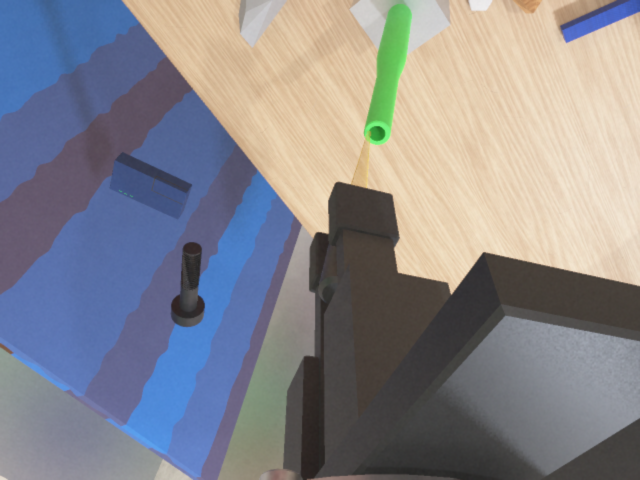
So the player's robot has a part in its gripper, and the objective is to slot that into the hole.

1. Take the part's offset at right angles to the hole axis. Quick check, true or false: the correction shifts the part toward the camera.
False

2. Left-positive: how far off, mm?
3 mm

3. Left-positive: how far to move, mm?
-3 mm

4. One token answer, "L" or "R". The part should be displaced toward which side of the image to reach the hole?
R

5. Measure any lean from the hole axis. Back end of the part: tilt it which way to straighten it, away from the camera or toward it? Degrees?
Away from the camera, 5°
